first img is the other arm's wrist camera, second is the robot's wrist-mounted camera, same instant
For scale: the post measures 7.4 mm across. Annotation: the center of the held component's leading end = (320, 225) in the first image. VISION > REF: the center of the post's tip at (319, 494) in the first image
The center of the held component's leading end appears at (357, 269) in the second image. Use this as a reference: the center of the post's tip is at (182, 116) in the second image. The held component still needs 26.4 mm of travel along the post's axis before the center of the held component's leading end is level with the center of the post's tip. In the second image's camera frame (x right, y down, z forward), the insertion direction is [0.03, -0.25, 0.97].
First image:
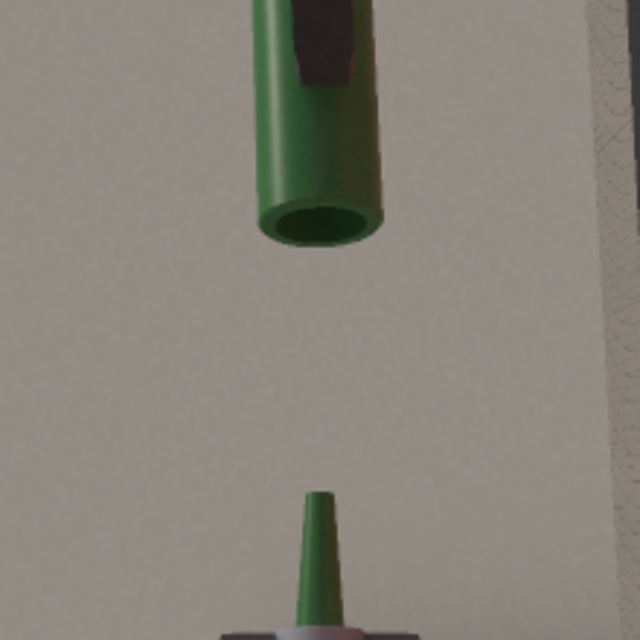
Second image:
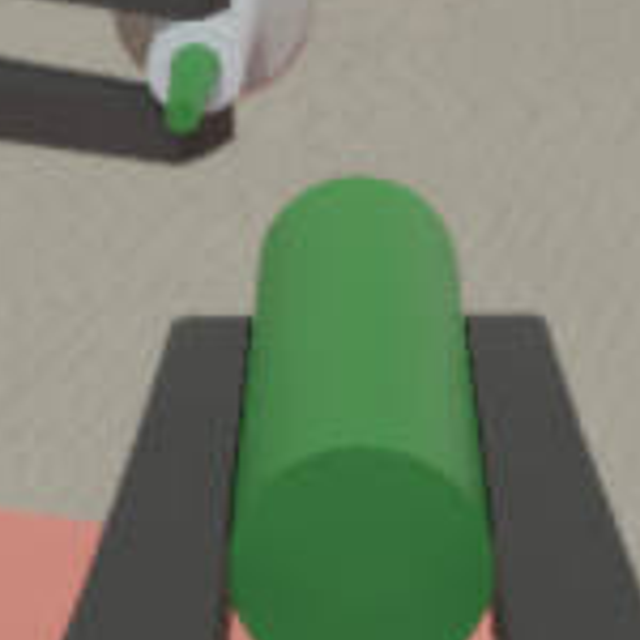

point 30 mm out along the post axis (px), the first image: (319, 129)
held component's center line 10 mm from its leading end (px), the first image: (316, 120)
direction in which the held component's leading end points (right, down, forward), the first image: [0.04, 0.95, -0.30]
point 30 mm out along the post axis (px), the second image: (135, 293)
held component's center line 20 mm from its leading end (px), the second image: (359, 413)
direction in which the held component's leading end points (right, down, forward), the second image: [0.00, -0.22, 0.98]
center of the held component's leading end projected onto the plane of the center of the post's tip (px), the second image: (365, 117)
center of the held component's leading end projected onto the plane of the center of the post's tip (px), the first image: (320, 526)

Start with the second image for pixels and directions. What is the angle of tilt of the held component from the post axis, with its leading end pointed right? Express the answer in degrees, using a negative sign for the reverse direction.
-1

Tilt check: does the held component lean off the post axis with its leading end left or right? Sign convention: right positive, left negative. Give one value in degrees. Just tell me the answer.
-1

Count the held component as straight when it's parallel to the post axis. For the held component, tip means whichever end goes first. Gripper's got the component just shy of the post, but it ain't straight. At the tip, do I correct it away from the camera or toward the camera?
Toward

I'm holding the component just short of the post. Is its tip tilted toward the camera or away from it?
Away from the camera.

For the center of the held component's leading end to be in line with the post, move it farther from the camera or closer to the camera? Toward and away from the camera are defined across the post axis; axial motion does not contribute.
farther

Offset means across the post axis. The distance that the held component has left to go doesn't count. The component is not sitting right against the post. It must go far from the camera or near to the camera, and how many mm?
Far from the camera, by 1.9 mm.

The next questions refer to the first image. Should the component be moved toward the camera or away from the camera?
toward the camera

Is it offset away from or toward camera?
Away
